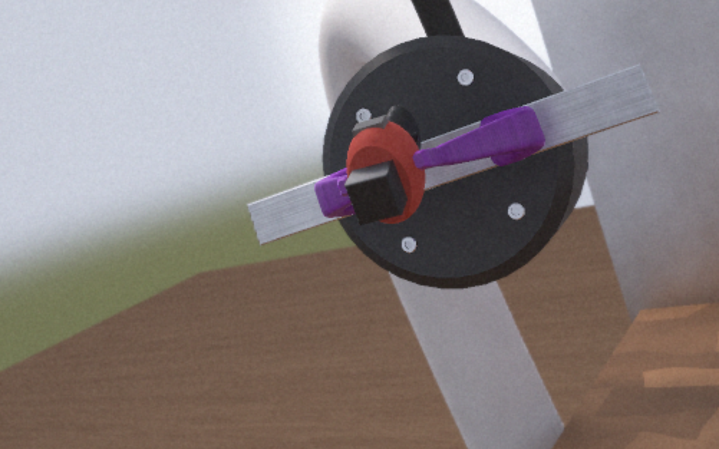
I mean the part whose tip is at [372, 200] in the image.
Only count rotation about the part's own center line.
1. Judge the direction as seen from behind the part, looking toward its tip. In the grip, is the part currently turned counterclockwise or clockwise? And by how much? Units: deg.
4 degrees counterclockwise
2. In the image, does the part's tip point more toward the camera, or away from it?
Toward
